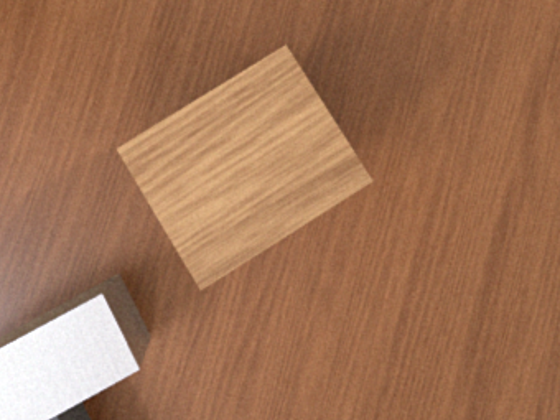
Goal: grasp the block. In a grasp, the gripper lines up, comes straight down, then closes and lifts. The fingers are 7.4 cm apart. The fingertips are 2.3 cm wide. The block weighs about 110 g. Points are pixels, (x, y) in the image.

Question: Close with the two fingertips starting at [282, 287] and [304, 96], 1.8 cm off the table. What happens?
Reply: A finger hits the block on the way in.
